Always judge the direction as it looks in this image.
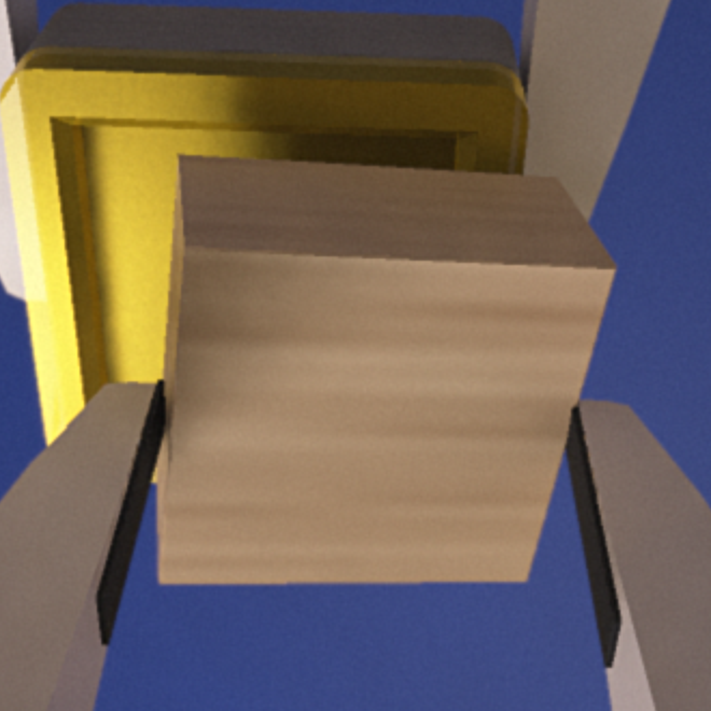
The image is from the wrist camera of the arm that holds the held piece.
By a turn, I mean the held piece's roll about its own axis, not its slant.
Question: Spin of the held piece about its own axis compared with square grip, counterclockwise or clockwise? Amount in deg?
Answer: Clockwise, 6°

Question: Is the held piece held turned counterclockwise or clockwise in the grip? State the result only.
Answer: Clockwise
